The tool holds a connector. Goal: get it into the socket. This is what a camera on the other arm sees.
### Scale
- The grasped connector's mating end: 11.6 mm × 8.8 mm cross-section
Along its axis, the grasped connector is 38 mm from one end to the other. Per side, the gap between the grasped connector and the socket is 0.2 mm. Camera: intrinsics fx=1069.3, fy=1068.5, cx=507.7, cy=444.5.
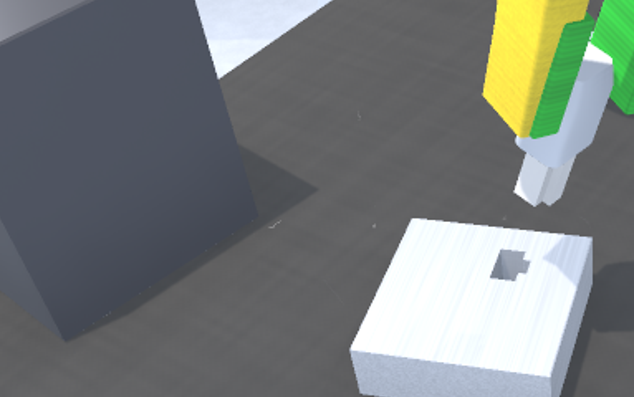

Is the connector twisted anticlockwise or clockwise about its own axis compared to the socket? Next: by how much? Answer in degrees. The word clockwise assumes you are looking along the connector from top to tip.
clockwise, 23 degrees

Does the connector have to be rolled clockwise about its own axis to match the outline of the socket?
no

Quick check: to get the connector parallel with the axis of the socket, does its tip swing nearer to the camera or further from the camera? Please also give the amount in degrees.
nearer, 5 degrees

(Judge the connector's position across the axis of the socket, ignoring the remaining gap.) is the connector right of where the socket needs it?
yes

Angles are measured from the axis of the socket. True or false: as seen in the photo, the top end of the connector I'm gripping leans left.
False

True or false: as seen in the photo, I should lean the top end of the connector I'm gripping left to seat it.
True

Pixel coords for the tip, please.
(537, 190)

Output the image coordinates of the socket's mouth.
(507, 264)

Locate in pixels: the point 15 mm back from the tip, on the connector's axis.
(553, 142)

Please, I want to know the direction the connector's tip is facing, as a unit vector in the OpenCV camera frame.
[-0.23, 0.57, 0.79]

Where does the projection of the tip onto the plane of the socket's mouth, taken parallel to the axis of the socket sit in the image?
(540, 259)
